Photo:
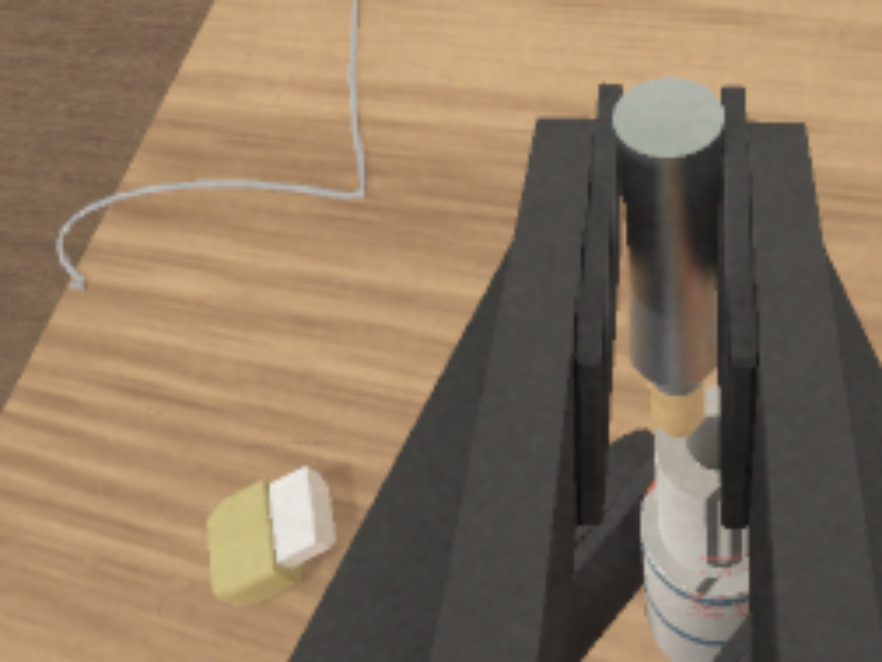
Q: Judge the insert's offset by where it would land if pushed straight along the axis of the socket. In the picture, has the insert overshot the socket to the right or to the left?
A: It has overshot to the left.
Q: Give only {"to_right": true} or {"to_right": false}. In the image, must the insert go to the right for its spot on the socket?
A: {"to_right": true}
